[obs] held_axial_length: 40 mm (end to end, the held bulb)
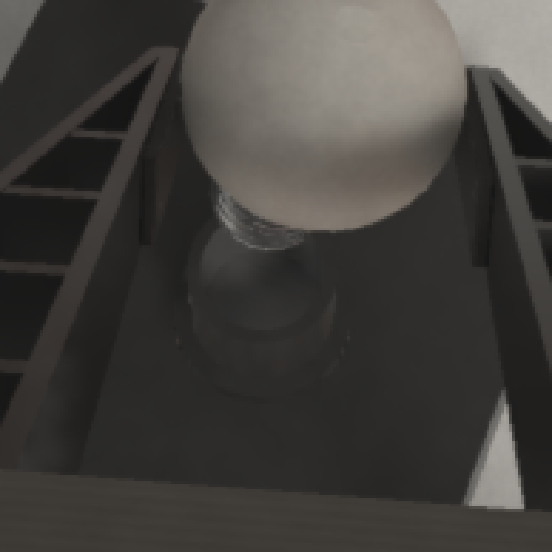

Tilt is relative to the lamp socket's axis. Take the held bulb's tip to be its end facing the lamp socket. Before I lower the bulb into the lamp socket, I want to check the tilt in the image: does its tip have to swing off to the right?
Yes
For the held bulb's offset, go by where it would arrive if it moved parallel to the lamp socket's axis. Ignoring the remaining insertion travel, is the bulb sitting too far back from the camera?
Yes.
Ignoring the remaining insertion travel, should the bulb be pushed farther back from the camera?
No.
